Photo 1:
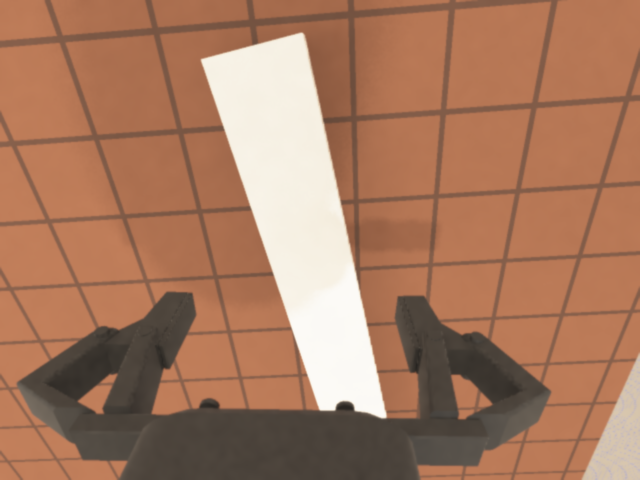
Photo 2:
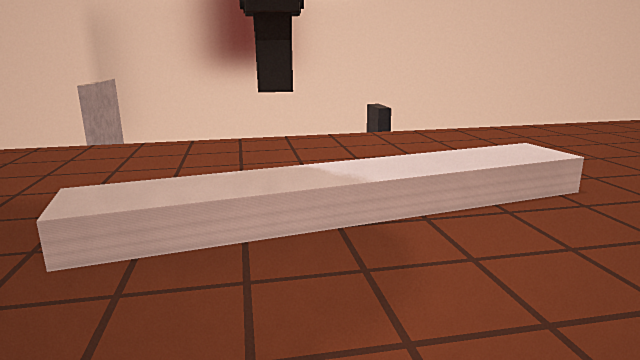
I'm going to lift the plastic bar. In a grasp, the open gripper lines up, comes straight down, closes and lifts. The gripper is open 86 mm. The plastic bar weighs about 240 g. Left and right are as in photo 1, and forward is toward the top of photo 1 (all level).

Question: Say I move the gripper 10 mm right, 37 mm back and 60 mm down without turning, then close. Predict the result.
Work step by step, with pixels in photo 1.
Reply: Open fingertips: [250, 292] and [388, 294]
Their height above the table: 10 mm
Way in: clear.
The fingers overlap it by 12 mm from their tips.
Width at the pads: 48 mm
Once gripped, the pads press on it about 15° from head-on.
Weight: about 240 g
Center of mass: [322, 294], 1 mm horizontally from the middle of where it's gripped
The pads can hold that.
Answer: It's held firmly, and lifts cleanly.

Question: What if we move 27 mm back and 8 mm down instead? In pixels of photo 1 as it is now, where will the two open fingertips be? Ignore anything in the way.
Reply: [209, 339] and [387, 342]

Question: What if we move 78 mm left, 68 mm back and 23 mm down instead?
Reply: [91, 374] and [241, 376]

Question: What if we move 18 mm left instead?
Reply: [153, 303] and [354, 307]

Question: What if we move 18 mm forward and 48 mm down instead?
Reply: [218, 220] and [382, 222]

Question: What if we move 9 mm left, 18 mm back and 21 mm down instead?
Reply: [196, 305] and [366, 308]

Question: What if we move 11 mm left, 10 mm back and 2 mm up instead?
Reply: [170, 324] and [368, 327]

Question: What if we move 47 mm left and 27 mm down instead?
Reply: [117, 270] and [291, 272]

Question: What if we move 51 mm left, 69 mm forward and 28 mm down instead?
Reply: [65, 125] and [275, 128]
